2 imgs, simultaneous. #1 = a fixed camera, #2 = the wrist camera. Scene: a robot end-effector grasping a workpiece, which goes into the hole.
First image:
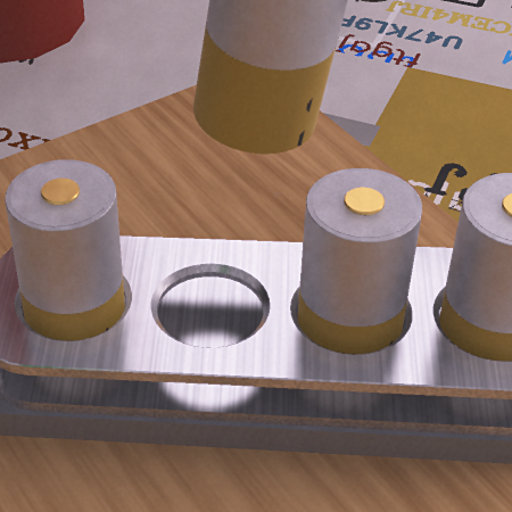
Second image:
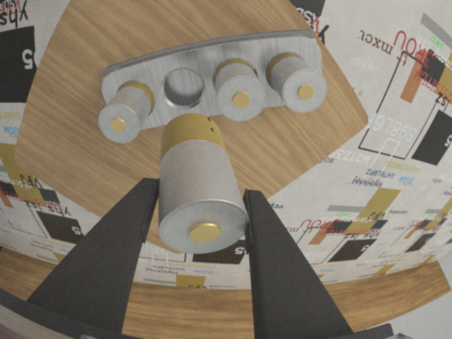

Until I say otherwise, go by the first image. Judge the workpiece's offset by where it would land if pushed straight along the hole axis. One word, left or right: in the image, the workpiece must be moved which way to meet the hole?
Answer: left
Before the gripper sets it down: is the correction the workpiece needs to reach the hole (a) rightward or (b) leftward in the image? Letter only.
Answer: b
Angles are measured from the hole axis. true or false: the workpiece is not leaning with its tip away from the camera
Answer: false
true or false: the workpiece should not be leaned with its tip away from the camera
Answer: true
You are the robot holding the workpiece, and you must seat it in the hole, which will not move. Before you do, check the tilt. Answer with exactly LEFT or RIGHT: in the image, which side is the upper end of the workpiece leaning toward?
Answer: RIGHT
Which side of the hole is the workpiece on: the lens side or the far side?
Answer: the lens side
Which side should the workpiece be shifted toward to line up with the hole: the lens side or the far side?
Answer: the far side
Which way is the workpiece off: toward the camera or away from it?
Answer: Toward the camera, 4.9 mm.
